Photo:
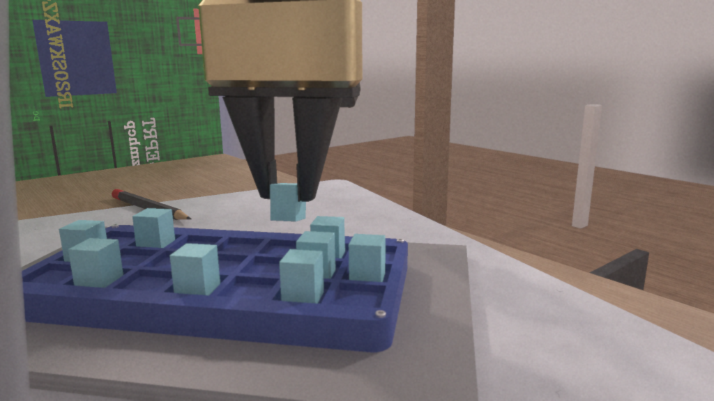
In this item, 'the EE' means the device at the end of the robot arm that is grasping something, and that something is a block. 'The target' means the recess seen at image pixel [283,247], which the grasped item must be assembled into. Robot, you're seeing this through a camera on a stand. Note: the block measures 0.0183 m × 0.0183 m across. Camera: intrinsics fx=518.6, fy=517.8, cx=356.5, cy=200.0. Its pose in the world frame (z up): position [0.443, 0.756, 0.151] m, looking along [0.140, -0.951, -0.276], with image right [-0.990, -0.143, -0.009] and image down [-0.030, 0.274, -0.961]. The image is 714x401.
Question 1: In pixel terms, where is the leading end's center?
[288, 219]

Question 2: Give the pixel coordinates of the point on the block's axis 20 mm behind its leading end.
[288, 190]

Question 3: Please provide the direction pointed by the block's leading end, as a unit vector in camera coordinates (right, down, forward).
[-0.01, 1.00, 0.09]

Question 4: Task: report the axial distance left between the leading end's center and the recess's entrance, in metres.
0.0137 m

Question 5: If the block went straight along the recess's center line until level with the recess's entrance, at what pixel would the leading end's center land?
[289, 238]

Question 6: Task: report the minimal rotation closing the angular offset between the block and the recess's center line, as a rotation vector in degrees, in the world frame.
[-11, 0, 0]

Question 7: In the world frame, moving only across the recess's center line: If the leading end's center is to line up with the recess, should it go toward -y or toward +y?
+y

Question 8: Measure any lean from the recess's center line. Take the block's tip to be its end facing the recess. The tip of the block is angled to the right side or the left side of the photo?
It is angled to the left side.

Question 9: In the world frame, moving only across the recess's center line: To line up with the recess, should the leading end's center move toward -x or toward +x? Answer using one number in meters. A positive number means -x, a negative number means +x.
0.0004

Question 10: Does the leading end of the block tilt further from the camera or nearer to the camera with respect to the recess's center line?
nearer

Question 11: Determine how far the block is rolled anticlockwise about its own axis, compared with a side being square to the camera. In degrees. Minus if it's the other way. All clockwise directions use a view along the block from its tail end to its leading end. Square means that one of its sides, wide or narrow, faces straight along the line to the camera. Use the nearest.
-23.5

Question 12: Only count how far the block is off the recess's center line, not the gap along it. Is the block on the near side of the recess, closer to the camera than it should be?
No

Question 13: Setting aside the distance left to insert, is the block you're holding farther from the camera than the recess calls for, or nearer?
Farther

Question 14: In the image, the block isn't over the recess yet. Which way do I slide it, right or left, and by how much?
Left, 4.3 mm

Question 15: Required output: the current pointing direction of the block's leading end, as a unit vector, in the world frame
[-0.01, 0.19, -0.98]

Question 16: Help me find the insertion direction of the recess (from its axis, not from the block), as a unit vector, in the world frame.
[0.00, 0.00, -1.00]
